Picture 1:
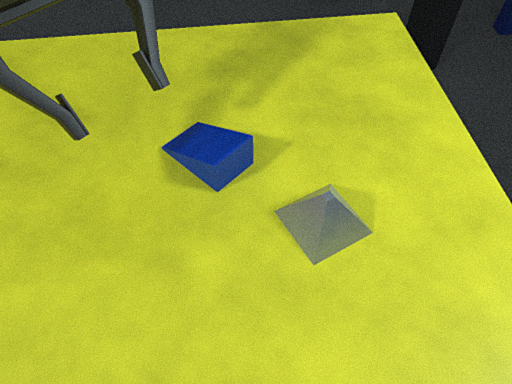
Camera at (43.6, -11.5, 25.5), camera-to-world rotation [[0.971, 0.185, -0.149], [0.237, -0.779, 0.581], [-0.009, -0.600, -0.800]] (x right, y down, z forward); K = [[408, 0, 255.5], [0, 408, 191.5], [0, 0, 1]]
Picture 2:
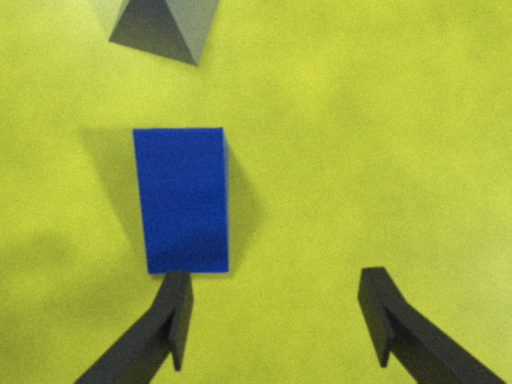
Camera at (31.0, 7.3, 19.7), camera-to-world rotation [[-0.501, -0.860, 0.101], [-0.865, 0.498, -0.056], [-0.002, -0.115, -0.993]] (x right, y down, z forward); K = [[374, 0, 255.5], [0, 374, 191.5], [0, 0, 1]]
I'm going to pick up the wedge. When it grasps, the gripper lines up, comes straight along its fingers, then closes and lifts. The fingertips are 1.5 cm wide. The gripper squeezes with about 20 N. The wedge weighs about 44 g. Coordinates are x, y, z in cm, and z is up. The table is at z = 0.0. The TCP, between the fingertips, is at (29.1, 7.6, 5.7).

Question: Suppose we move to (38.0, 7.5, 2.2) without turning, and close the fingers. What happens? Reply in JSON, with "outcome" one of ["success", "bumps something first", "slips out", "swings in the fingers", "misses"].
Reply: {"outcome": "success"}

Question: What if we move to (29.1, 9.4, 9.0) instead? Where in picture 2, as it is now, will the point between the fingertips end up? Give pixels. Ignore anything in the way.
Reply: (224, 333)

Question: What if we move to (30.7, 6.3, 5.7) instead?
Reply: (282, 227)

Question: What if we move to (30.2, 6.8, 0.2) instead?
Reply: (272, 242)

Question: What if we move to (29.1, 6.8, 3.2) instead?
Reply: (288, 267)

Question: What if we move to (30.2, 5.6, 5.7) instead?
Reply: (307, 230)
